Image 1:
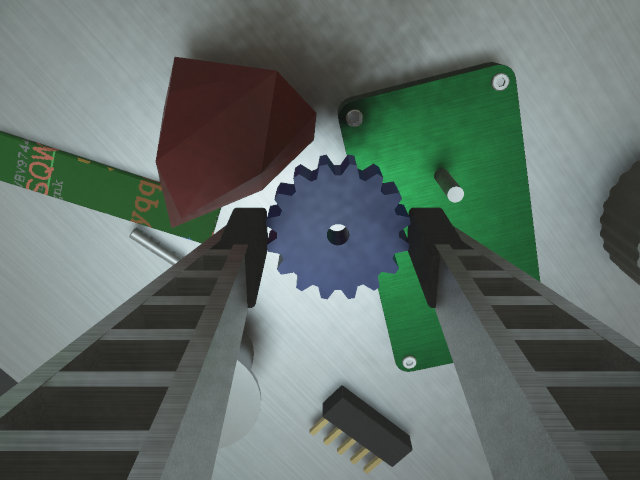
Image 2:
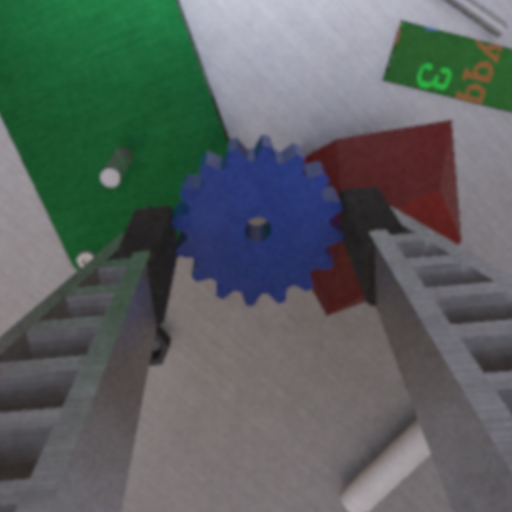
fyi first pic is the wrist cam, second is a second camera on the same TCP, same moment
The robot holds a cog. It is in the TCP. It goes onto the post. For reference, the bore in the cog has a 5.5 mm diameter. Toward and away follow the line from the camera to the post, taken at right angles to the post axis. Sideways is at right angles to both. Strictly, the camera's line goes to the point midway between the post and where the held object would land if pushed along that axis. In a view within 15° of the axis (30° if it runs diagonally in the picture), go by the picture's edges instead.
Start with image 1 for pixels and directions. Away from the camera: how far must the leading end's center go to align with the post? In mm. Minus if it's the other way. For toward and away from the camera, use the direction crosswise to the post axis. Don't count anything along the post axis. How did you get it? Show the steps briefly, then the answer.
Image 1: leading end at [336, 221], post at [455, 194]
Image 2: leading end at [256, 213], post at [110, 177]
Let g be the gap along the axis, d the offset away from image 1's camera, and s the offset to the right in image 1
s ≈ -33.7 mm
In image 1 it looks -12.6 mm out along the axis: 0.36 g + 0.9 d + 0.23 s = -12.6
In image 2 it looks -10.1 mm out along the axis: 0.33 g - 0.42 d + 0.84 s = -10.1
Solving: g = 32.0 mm, d = -18.2 mm
Final answer: 18.2
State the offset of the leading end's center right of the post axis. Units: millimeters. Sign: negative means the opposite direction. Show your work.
Leading end at [336, 221], post at [455, 194]
Gap along the axis ≈ 31.9 mm
Pushed straight on, it lands at [334, 186]
Its miss has a component of 108.8 px left
Scale that way ≈ 3.23 px/mm
Offset = 108.8 / 3.23 = 33.7 mm
Final answer: -33.7
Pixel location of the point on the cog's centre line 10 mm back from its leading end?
[338, 234]
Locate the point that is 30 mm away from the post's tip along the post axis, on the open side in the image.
[480, 227]
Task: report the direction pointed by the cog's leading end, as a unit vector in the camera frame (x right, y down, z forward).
[0.00, -0.36, 0.93]
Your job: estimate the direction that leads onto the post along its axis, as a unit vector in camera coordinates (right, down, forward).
[0.00, -0.36, 0.93]
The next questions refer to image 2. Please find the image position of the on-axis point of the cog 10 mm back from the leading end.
[258, 229]
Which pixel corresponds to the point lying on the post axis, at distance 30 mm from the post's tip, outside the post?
[86, 215]
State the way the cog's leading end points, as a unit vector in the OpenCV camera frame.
[0.00, -0.36, 0.93]
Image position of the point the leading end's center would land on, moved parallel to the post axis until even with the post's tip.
[253, 173]
